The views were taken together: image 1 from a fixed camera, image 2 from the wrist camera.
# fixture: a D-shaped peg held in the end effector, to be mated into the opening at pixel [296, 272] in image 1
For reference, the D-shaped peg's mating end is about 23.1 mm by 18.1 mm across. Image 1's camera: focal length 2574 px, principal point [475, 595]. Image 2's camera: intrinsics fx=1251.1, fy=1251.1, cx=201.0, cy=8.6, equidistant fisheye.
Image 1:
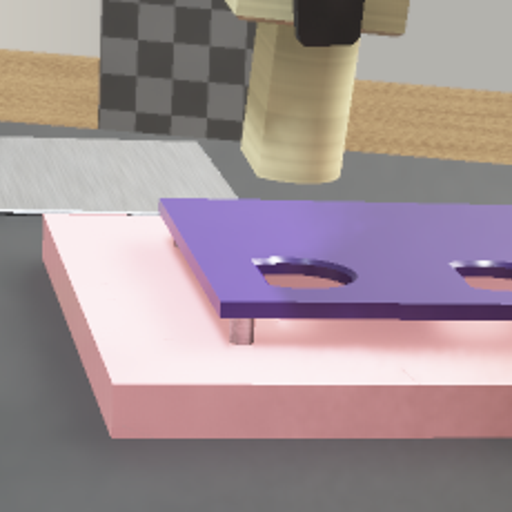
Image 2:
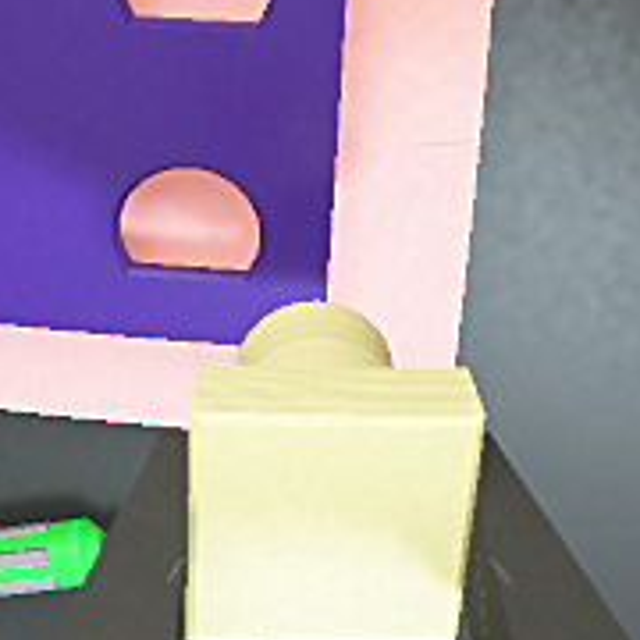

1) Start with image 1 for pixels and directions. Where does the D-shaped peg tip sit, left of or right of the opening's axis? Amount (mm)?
4.1 mm left
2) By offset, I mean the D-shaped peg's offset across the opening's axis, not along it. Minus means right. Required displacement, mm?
-4.1 mm
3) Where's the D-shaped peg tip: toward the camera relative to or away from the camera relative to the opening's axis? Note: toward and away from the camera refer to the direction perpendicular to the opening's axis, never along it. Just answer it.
toward
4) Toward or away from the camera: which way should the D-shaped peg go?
Away from the camera
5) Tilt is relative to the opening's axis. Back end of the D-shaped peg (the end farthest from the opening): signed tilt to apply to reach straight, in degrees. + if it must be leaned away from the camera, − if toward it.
3°
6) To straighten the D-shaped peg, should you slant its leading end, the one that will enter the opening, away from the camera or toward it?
toward
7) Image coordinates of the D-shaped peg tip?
[281, 165]
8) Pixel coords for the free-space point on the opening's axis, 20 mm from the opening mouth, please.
[301, 177]
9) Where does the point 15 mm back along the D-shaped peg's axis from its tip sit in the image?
[292, 90]
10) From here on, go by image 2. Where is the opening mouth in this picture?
[187, 237]
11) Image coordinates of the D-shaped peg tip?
[314, 373]
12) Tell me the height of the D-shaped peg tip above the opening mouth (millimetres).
27.2
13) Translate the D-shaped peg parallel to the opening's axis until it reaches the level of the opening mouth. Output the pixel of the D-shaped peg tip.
[319, 292]
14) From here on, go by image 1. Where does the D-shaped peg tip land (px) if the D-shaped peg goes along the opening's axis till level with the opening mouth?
[275, 300]
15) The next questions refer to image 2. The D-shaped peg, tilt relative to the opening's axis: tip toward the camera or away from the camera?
away
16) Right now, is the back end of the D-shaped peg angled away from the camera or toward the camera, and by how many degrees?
Toward the camera, 5 degrees
